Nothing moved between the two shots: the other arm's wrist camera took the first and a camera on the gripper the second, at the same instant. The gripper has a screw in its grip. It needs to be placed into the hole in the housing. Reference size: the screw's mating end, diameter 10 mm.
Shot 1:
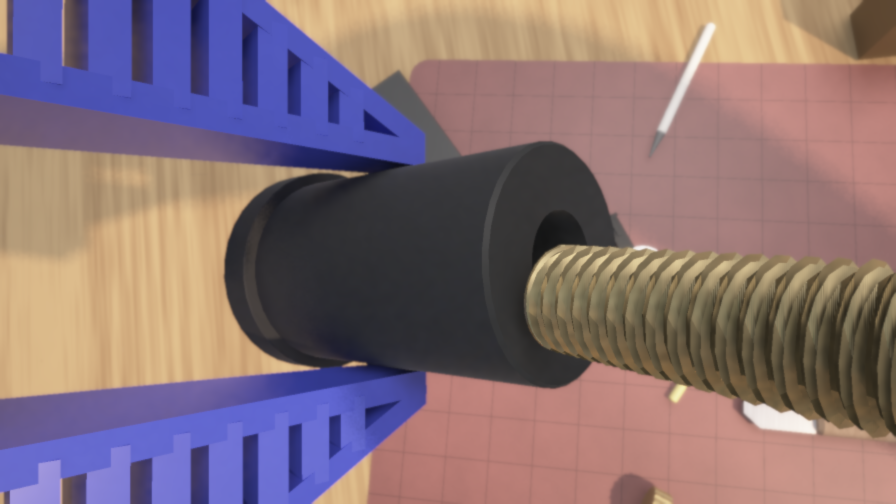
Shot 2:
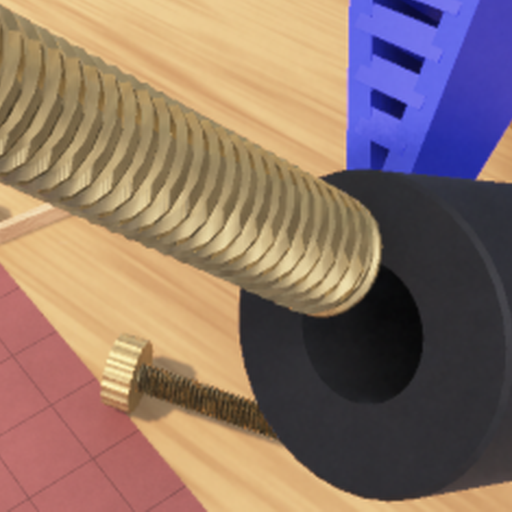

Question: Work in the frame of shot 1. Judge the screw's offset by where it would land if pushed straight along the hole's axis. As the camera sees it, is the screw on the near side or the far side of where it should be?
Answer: the near side
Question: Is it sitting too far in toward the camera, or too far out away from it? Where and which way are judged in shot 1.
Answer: Too far in toward the camera
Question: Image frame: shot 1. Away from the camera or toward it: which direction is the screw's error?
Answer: Toward the camera.
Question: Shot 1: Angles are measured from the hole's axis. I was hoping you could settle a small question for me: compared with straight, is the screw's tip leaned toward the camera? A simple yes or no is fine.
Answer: No
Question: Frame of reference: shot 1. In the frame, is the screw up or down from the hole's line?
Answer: It's down from the line in the frame.
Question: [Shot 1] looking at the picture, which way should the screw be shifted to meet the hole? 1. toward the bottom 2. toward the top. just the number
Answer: 2
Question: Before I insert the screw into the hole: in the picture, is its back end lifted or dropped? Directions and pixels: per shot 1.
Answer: Dropped
